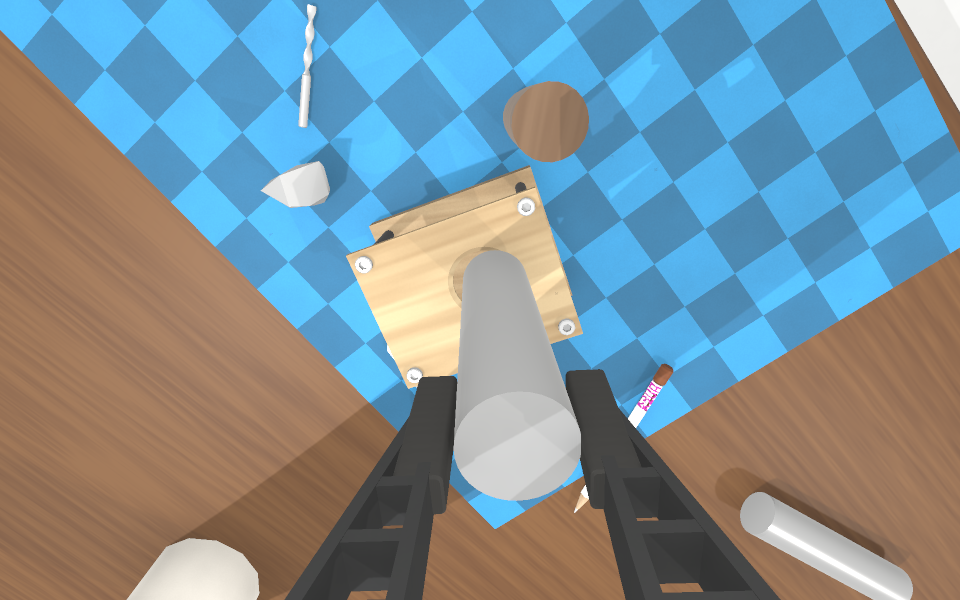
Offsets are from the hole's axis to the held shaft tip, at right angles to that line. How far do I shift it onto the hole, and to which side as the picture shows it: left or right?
4.0 mm to the left
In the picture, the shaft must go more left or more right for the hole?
More left
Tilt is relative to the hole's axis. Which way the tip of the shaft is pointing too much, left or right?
It points too much to the left.
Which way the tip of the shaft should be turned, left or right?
It should be turned to the right.
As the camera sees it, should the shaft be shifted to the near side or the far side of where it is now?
the far side
